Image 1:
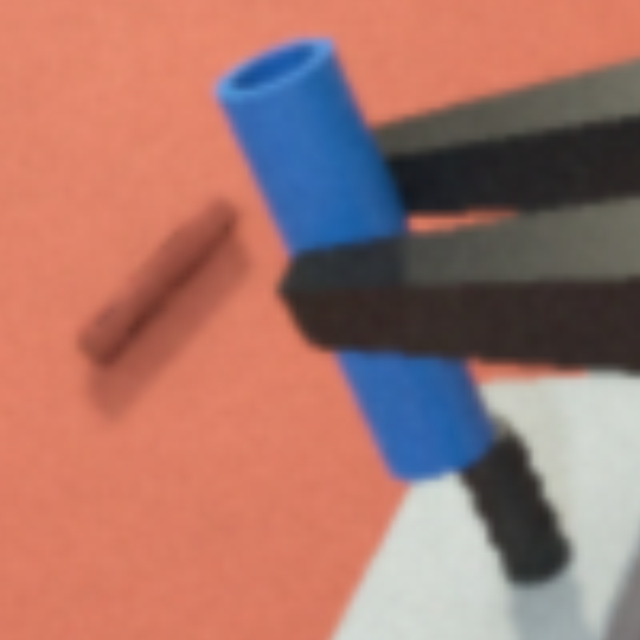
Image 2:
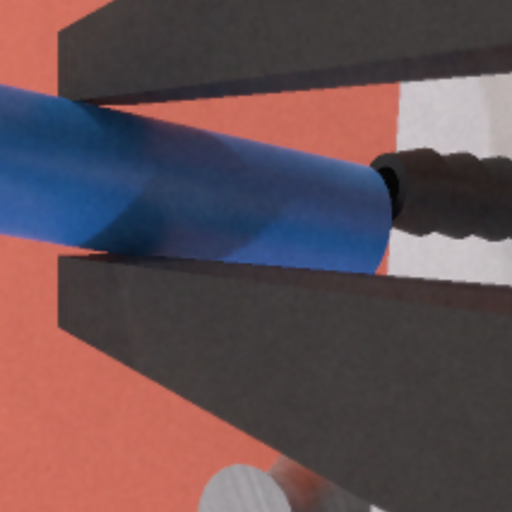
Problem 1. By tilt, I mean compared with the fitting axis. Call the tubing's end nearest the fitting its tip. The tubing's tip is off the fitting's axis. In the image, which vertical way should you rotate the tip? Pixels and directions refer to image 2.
Up

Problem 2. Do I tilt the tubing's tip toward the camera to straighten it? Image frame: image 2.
No.

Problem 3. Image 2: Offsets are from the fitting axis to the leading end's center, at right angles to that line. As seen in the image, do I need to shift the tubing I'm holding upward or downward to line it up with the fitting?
upward

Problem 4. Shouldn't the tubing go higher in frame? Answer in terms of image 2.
Yes

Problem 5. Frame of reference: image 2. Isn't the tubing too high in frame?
No

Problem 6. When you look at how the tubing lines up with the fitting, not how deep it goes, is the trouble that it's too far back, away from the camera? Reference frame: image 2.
Yes

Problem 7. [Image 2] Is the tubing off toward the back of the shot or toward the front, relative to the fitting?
Toward the back
